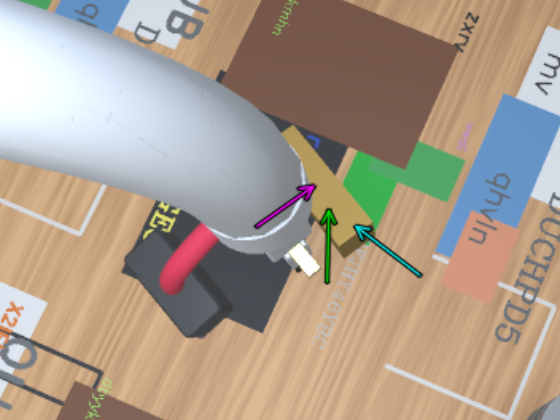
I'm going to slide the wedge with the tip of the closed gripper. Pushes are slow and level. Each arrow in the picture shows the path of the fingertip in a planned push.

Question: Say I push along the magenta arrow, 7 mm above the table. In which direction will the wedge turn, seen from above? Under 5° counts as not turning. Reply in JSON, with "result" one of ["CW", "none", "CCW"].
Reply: {"result": "CW"}
